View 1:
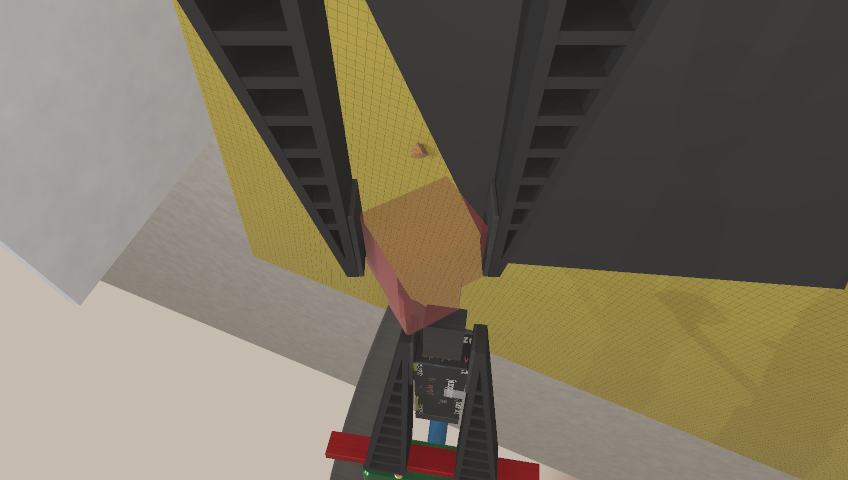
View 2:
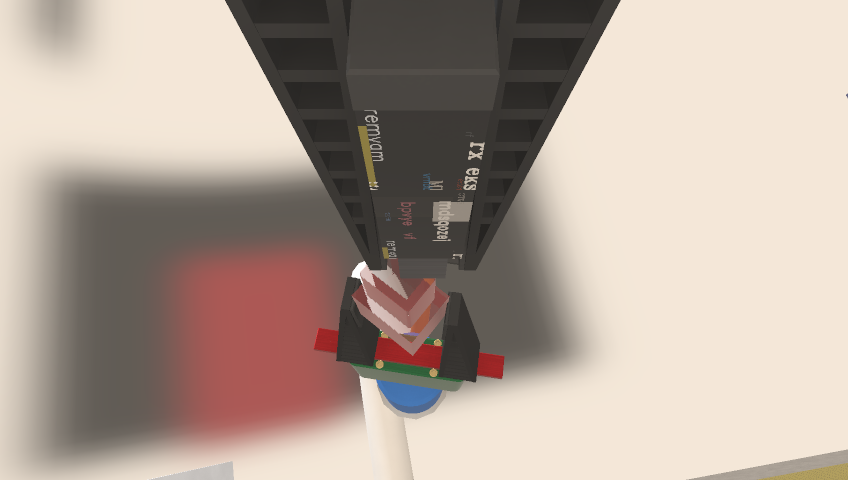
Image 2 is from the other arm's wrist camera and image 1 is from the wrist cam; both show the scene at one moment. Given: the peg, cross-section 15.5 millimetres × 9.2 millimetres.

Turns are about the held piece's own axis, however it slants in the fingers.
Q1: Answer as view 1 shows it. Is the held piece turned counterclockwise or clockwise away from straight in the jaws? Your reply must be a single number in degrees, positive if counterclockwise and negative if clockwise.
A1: 30
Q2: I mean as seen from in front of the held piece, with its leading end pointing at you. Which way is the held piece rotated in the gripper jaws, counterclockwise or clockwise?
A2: clockwise
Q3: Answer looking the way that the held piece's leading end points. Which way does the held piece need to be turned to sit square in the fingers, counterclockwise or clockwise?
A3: clockwise
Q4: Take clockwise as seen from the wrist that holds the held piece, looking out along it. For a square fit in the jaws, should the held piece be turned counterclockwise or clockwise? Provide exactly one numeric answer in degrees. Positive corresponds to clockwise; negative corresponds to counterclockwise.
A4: 30
